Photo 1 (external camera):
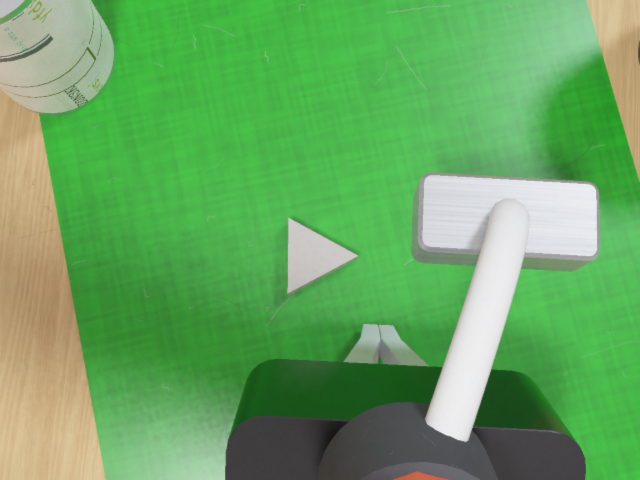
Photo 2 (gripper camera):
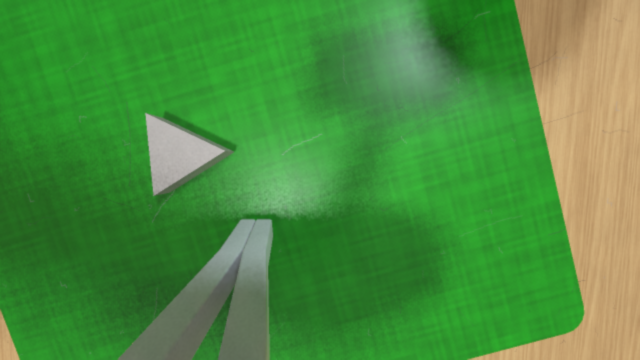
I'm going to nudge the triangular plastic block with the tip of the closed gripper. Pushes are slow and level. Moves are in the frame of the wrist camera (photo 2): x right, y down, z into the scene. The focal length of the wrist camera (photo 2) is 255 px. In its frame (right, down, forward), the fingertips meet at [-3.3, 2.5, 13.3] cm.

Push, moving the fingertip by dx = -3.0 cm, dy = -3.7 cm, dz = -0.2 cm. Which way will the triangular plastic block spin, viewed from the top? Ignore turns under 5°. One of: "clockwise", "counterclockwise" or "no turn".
counterclockwise

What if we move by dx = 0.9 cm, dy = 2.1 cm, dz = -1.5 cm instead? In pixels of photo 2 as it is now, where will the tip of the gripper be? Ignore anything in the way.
[267, 281]

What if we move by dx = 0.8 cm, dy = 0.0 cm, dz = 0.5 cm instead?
[273, 226]

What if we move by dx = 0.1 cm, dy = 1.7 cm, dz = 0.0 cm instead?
[259, 261]

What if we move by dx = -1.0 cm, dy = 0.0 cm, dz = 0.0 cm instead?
[237, 228]
